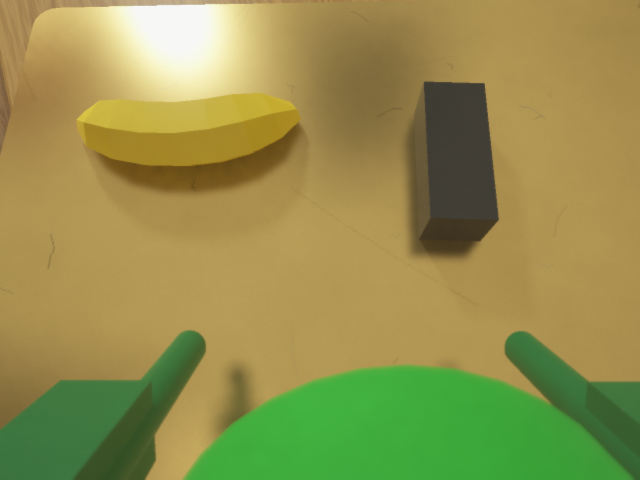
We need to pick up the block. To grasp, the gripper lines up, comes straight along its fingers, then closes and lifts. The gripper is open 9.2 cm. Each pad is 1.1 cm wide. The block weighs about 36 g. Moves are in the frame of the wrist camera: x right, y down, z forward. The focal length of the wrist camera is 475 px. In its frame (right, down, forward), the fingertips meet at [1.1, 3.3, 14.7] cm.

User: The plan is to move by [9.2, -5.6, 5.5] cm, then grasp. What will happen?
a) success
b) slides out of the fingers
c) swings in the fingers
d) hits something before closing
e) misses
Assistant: d

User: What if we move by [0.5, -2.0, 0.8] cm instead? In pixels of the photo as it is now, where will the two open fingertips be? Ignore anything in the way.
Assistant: [226, 278] and [509, 279]

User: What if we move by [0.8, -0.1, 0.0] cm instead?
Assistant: [231, 344] and [529, 345]
